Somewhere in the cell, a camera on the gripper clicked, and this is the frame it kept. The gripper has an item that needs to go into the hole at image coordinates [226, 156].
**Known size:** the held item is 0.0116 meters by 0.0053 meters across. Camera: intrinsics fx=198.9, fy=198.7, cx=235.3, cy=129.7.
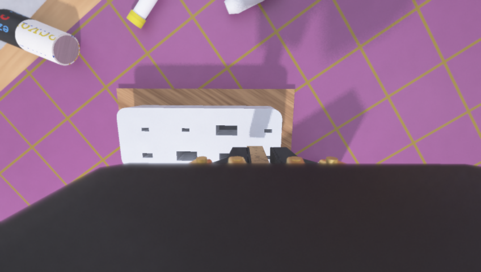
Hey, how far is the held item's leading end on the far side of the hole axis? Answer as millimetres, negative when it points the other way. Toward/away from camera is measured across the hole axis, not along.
-10.1
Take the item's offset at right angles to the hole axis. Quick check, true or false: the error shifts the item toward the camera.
True
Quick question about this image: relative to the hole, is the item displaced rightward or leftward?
It's displaced rightward.
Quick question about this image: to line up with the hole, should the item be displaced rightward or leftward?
It should be displaced leftward.
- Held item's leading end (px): [254, 149]
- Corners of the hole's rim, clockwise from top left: [219, 153], [234, 153], [234, 160], [219, 160]
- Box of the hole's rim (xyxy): [219, 153, 234, 160]
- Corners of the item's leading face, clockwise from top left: [246, 146], [262, 146], [262, 152], [246, 152]
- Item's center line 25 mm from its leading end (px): [257, 161]
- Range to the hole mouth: 16.0 cm
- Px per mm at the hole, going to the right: 1.3
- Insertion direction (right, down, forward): [0.04, -0.20, 0.98]
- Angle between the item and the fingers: 0°
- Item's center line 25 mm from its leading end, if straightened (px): [256, 161]
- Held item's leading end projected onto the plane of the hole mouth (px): [254, 146]
